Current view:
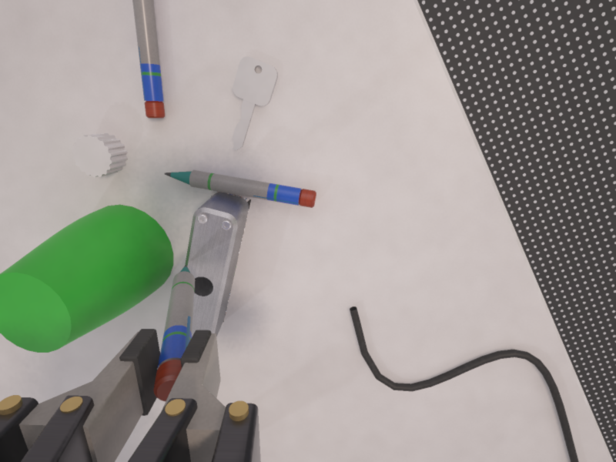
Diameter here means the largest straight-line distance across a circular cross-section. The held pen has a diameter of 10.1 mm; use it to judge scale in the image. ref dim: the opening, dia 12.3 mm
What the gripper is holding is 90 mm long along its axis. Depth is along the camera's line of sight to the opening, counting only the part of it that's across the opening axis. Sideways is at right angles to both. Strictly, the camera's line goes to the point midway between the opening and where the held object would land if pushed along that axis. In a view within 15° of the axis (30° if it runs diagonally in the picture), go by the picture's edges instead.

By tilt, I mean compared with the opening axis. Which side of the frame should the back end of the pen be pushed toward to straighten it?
Left
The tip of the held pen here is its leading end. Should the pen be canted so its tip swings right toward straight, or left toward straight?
Right
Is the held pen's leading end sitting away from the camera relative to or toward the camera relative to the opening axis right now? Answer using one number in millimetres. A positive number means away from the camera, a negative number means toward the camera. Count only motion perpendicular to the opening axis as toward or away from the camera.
-7.0
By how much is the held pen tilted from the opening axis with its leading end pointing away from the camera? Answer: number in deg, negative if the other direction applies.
10.4
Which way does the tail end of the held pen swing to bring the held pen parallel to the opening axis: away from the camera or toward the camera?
Away
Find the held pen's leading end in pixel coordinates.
[185, 266]
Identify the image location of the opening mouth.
[202, 286]
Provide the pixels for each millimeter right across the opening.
1.8
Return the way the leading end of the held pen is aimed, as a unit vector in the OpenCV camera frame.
[-0.27, -0.33, 0.91]
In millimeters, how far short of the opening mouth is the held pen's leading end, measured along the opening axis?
2.2 mm
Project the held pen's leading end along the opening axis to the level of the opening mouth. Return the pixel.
[187, 264]
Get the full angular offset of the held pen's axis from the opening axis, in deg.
16.7°
